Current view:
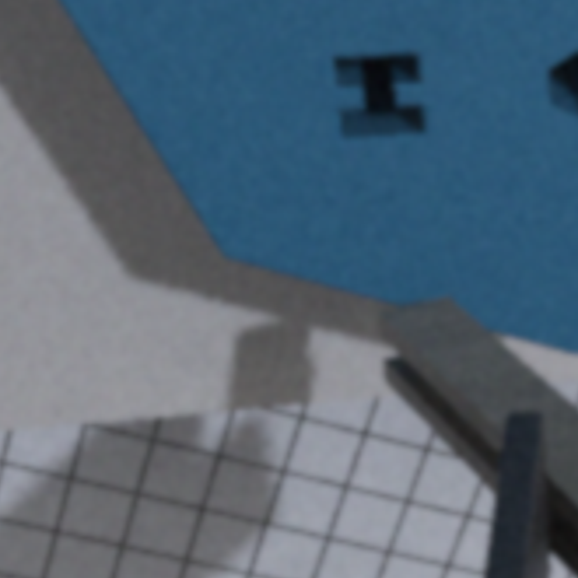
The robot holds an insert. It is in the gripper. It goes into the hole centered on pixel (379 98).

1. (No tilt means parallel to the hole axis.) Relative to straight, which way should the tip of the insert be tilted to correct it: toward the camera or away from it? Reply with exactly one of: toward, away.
toward

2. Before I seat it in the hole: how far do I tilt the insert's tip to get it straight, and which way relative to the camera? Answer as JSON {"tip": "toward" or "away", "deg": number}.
{"tip": "toward", "deg": 3}

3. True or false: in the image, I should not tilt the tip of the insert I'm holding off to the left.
True

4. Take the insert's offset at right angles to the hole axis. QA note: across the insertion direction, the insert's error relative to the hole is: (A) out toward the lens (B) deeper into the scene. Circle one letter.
B

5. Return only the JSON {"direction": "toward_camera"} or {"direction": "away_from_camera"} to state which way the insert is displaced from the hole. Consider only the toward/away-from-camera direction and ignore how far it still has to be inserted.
{"direction": "away_from_camera"}

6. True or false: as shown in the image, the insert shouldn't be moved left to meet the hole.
False
